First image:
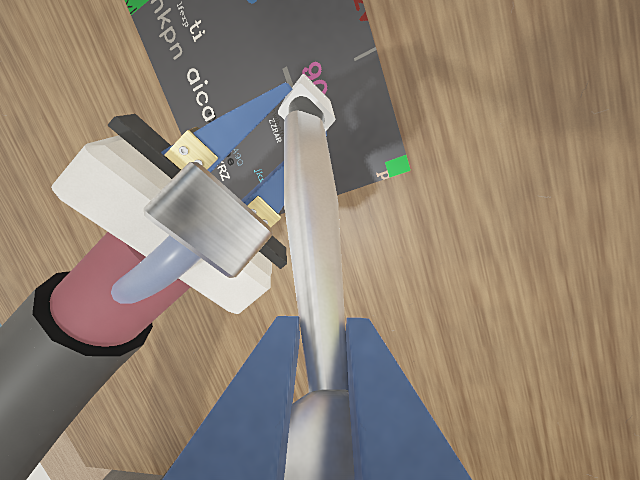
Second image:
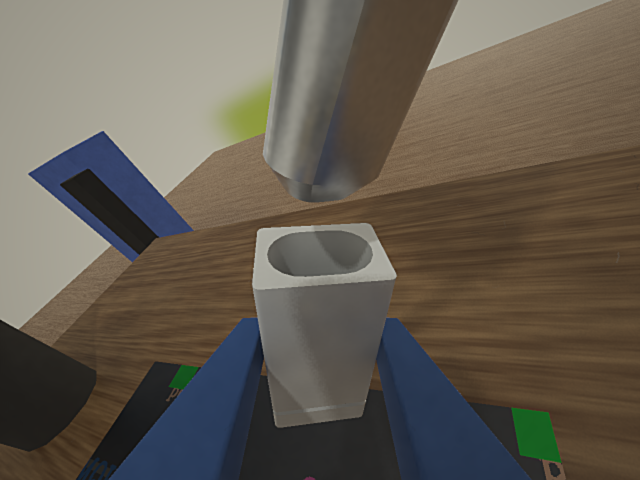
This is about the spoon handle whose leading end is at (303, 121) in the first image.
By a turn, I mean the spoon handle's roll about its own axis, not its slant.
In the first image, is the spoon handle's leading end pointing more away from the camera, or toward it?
away
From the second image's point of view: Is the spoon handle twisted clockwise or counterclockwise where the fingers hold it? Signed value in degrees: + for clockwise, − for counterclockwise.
21
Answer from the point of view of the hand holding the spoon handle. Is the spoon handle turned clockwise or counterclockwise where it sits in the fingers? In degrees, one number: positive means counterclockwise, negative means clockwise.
-21
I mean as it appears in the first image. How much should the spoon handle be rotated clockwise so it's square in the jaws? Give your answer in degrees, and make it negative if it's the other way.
-21
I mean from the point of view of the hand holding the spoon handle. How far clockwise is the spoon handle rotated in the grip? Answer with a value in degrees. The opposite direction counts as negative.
21
